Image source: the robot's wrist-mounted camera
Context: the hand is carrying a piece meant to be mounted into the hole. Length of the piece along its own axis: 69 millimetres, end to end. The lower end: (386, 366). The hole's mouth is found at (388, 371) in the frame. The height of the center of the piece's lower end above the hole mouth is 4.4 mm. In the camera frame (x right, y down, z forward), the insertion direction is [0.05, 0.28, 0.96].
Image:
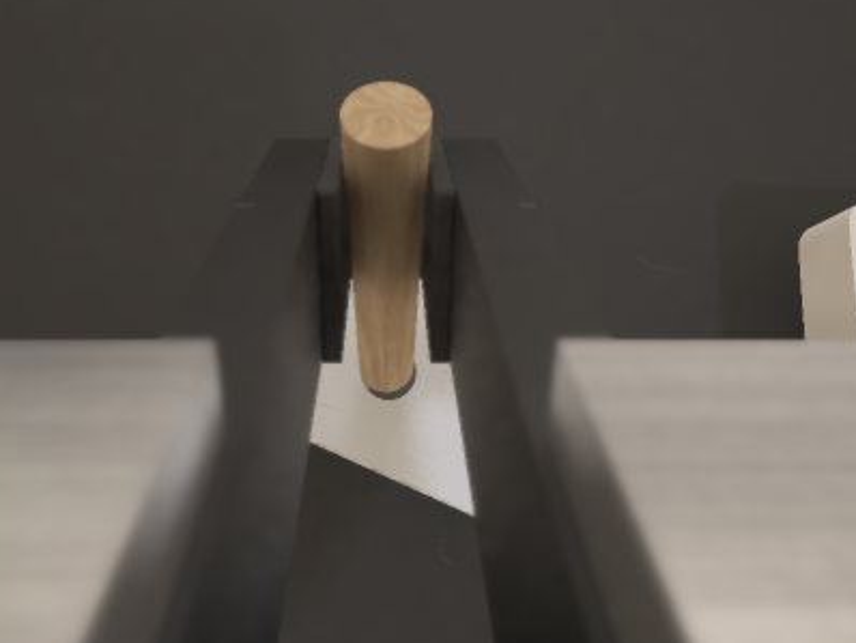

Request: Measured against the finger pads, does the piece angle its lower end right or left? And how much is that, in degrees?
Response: 0 degrees
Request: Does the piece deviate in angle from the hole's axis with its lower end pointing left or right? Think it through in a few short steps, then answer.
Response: Lower end at (386, 366)
50 mm back along its center line: (386, 211)
If it were straight, that would be at (365, 335)
The difference has a component of 18.9 px right
At about 7.61 px/mm, that's 18.9 / 7.61 = 2.5 mm
Its top leans asin(2.5 / 50) = 3° that way, so its lower end points left
=> Left
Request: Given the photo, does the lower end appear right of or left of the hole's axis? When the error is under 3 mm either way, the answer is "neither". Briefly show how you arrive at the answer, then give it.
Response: Lower end at (386, 366), hole at (388, 371)
Gap along the axis ≈ 4.4 mm
Pushed straight in, it lands at (387, 367)
Its miss has a component of 1.4 px left
Scale that way ≈ 5.02 px/mm
Offset = 1.4 / 5.02 = 0.3 mm
=> neither
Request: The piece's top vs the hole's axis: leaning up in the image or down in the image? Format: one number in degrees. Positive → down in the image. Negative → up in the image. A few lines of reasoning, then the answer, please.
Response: Lower end at (386, 366)
50 mm back along its center line: (386, 211)
If it were straight, that would be at (365, 335)
The difference has a component of 128.8 px up in the image
At about 7.49 px/mm, that's 128.8 / 7.49 = 17.2 mm
Its top leans asin(17.2 / 50) = 20° that way, so its lower end points down in the image
=> -20
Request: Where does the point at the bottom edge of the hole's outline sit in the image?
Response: (388, 400)
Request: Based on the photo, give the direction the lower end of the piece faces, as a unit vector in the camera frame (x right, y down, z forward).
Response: [0.00, 0.59, 0.81]
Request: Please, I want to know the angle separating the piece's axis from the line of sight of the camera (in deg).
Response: 24 degrees
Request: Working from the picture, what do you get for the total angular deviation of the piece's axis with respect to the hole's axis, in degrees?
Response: 20 degrees
